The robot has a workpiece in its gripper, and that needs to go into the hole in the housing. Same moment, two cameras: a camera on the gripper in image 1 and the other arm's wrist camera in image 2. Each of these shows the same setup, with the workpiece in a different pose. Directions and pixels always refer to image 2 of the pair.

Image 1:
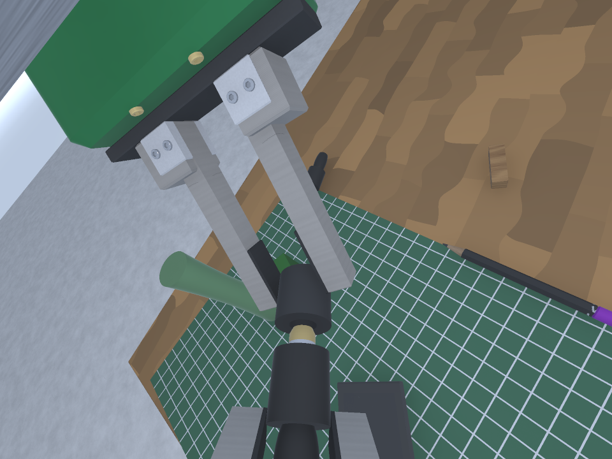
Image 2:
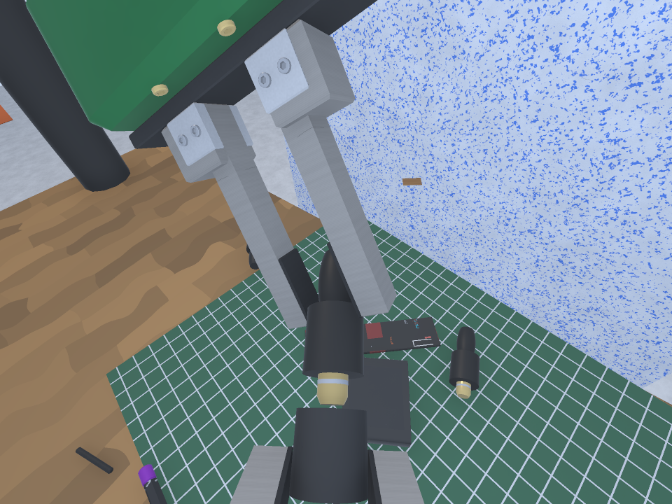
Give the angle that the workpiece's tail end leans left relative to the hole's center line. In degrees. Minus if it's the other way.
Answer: 0
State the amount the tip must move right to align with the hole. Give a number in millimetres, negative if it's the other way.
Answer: 0.0
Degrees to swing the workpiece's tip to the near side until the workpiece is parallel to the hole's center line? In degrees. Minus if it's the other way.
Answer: 0
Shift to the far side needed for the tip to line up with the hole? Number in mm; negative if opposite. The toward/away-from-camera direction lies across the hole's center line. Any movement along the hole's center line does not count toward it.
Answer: 0.0
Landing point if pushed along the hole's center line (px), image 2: (331, 409)

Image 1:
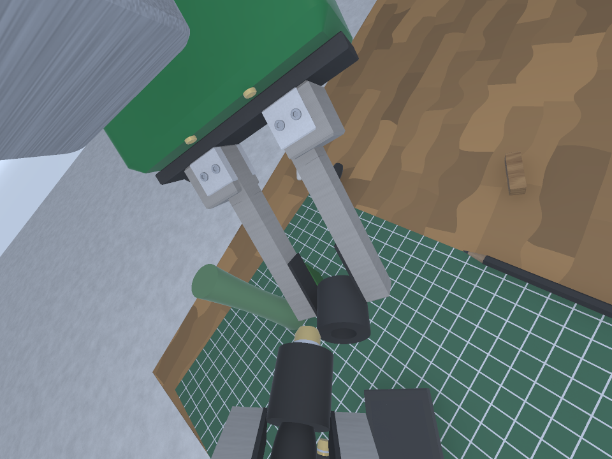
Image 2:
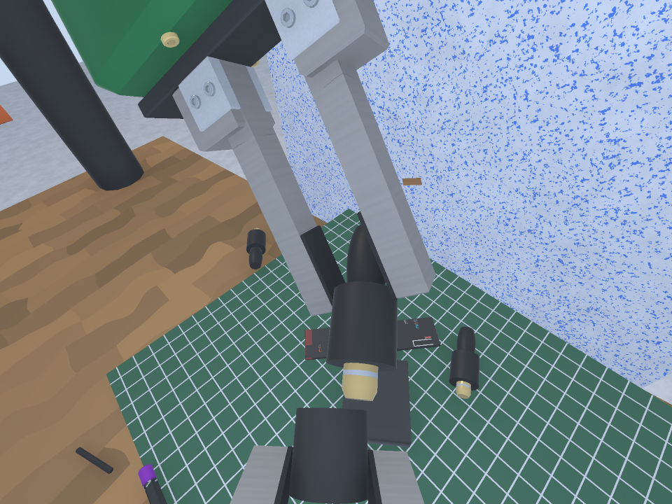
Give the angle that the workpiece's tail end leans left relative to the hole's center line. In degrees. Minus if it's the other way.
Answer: -4
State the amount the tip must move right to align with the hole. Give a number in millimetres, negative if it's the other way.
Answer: -8.9
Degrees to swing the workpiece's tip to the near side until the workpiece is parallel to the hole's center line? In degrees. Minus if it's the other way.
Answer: 2
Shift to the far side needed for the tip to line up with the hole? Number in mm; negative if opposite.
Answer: 16.1
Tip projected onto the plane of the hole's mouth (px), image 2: (358, 408)

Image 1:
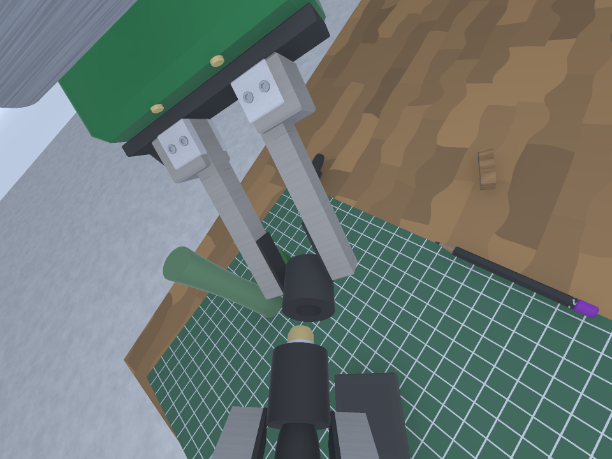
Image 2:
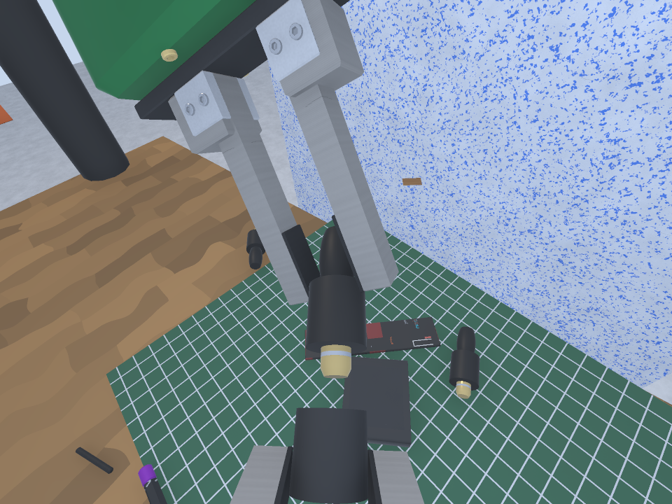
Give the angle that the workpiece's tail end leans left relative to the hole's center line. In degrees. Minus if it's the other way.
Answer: 1
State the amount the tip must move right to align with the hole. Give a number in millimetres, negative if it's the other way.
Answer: -1.0
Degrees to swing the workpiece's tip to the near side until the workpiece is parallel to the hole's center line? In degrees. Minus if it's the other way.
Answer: 0
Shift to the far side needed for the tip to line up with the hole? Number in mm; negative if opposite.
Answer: 4.3
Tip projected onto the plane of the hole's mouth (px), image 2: (334, 409)

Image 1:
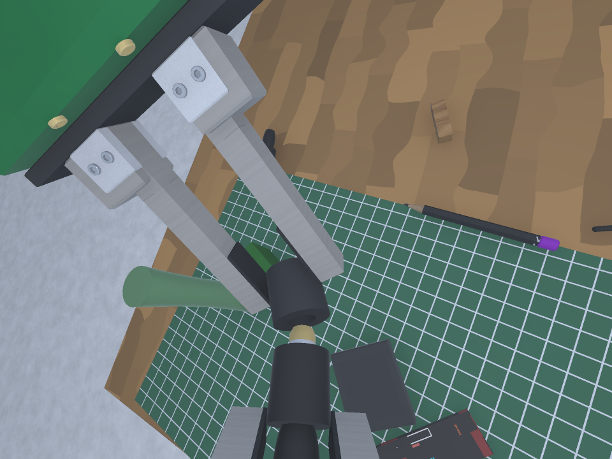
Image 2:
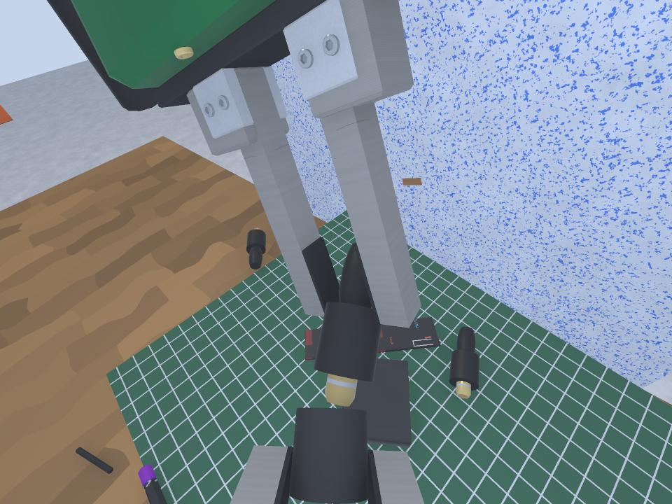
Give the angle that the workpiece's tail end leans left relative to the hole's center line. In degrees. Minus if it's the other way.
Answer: -9
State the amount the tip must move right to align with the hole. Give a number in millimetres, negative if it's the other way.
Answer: -2.2
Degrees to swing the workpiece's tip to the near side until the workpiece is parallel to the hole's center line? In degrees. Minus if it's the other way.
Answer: 12
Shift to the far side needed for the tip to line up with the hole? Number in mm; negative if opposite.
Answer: -3.3
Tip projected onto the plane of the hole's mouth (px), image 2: (338, 410)

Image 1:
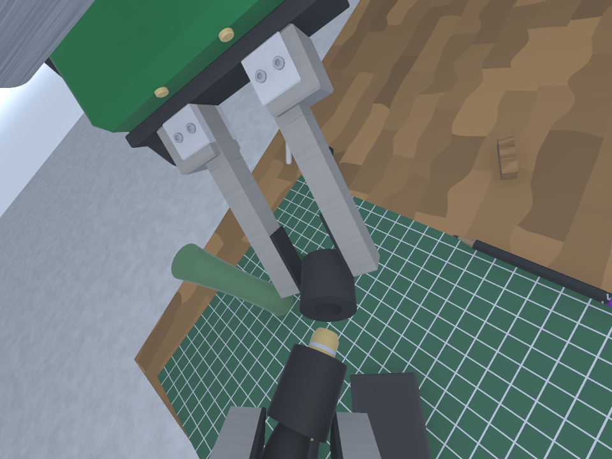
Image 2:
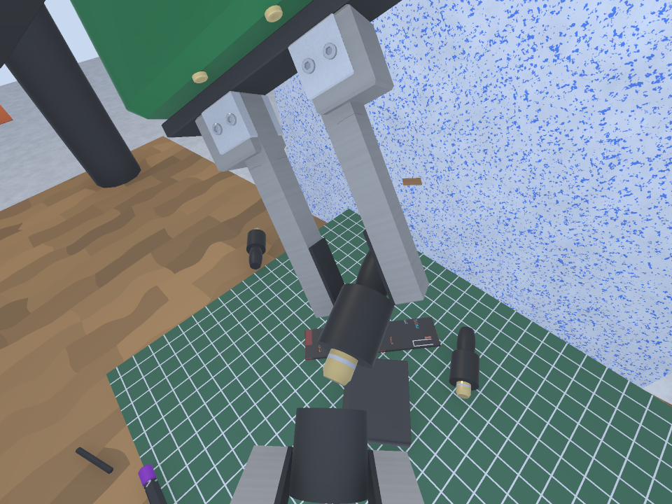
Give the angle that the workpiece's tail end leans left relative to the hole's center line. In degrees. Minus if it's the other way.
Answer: -22
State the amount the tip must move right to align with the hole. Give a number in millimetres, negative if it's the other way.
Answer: -0.4
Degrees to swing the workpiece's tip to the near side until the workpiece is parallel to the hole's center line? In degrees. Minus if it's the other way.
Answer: 4
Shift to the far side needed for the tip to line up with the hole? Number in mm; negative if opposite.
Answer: -0.2
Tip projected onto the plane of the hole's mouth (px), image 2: (332, 410)
